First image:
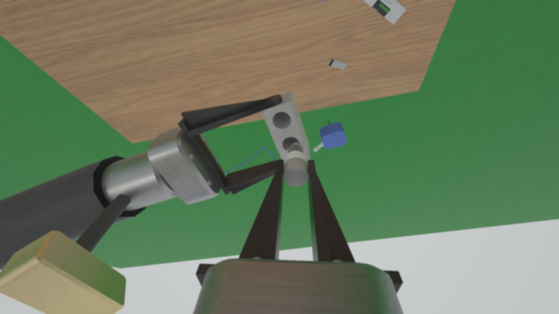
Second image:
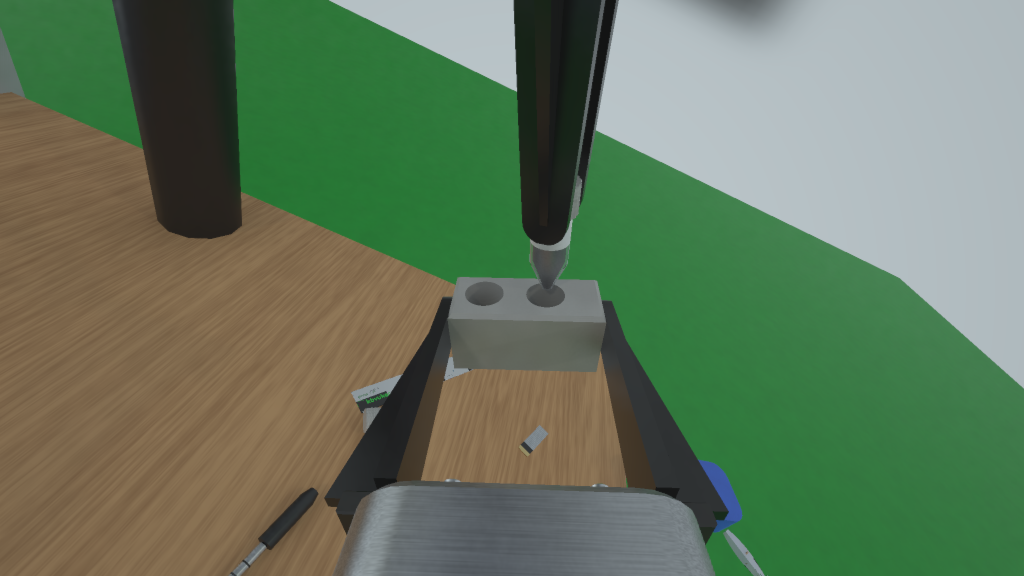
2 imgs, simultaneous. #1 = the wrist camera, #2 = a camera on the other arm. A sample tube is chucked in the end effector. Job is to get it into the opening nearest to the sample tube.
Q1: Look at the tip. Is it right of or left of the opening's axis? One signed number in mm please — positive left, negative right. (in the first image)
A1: -5

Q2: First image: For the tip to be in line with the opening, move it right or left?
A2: Left

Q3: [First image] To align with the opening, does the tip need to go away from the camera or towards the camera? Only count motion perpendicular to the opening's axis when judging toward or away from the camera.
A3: Away

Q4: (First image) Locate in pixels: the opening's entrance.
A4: [290, 144]

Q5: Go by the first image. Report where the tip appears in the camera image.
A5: [295, 143]

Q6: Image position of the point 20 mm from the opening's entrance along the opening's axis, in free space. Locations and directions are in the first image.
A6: [290, 155]

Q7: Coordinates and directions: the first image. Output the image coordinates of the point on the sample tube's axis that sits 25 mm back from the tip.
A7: [295, 158]

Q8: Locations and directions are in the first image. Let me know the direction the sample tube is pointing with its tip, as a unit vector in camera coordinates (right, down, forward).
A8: [0.05, -0.56, 0.83]

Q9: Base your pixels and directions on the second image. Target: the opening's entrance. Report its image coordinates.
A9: [545, 294]

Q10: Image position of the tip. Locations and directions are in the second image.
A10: [546, 288]

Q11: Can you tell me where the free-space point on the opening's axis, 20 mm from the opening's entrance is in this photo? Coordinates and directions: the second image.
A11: [548, 256]

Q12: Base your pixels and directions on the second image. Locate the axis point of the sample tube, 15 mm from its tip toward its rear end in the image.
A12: [548, 260]

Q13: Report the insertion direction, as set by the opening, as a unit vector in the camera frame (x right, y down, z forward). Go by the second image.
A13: [-0.01, 0.79, 0.61]

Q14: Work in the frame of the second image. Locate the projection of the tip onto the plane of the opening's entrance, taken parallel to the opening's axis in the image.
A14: [546, 288]

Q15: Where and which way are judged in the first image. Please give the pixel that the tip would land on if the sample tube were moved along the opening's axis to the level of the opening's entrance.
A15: [295, 143]

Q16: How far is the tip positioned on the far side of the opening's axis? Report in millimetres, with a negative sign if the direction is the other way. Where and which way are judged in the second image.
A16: 5

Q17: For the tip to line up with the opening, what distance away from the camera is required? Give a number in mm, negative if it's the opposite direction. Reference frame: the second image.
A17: -5

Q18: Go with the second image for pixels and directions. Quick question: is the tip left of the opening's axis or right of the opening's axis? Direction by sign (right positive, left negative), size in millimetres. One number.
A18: 0
